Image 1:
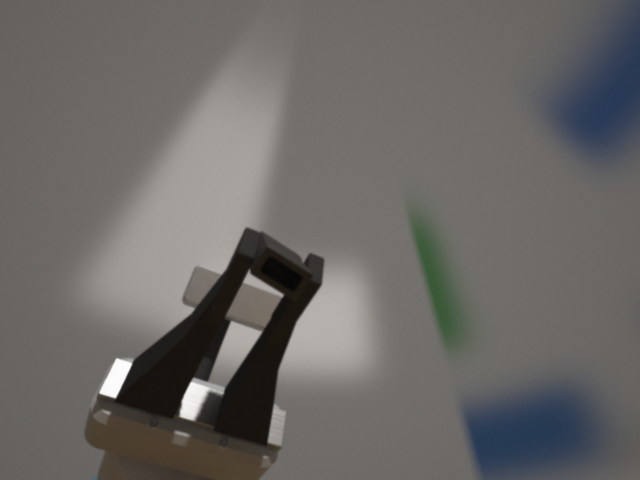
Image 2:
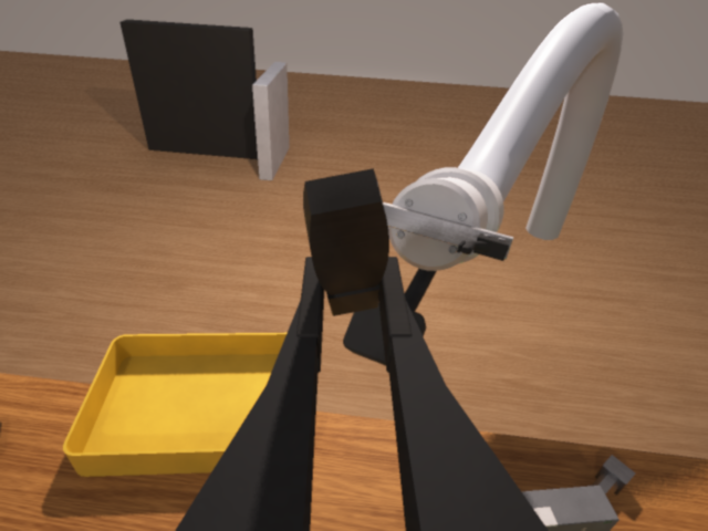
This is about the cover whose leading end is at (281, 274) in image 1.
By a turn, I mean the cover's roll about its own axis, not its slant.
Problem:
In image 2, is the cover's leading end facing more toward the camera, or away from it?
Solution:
Away
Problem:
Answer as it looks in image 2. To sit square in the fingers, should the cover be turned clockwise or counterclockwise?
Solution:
Clockwise
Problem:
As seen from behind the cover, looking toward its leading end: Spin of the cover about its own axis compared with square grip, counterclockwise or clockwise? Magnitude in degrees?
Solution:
11 degrees counterclockwise
